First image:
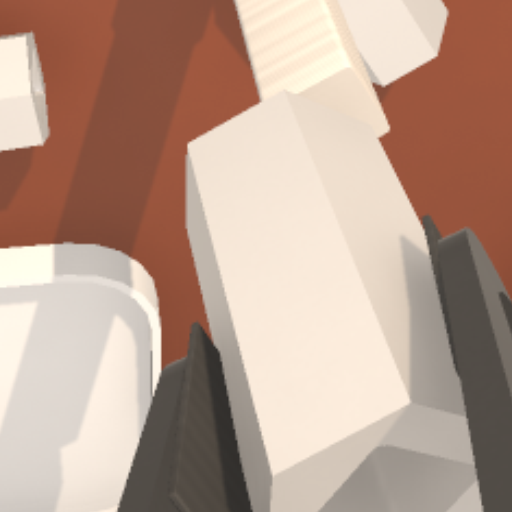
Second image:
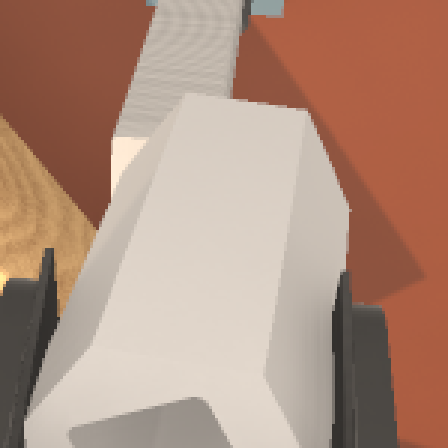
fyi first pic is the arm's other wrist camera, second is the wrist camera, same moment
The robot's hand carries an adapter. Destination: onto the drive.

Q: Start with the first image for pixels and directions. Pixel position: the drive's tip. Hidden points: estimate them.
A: (328, 121)
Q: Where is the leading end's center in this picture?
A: (277, 175)
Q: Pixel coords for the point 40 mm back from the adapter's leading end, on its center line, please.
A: (369, 431)
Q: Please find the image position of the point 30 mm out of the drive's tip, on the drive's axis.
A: (386, 297)
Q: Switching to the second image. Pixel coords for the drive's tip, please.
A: (162, 187)
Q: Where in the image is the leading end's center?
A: (236, 189)
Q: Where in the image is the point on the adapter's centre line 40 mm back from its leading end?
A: (180, 409)
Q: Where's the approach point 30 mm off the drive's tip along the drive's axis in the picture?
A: (127, 337)
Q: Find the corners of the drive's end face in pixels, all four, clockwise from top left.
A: (111, 136), (218, 146), (210, 236), (109, 226)
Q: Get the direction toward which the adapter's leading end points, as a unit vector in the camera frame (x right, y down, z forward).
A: [0.21, -0.57, 0.79]
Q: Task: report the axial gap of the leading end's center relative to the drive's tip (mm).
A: 2 mm
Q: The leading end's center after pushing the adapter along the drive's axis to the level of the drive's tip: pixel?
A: (237, 179)
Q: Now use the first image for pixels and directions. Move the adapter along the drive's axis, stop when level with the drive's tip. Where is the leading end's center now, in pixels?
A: (274, 163)
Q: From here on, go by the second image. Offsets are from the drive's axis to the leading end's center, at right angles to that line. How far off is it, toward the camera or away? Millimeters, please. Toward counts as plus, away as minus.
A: +3 mm
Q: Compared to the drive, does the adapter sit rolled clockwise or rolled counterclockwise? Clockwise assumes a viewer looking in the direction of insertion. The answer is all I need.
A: counterclockwise
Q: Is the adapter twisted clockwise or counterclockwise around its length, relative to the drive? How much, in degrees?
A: counterclockwise, 28°
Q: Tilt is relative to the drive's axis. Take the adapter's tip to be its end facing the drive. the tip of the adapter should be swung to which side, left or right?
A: left
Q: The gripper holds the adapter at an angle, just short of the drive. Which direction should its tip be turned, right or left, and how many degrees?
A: Left, 4 degrees
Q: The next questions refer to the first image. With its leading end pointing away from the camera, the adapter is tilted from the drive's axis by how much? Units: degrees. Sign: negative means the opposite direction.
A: 1
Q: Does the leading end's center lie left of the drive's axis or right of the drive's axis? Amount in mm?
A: left, 8 mm
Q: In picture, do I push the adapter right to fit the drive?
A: Yes
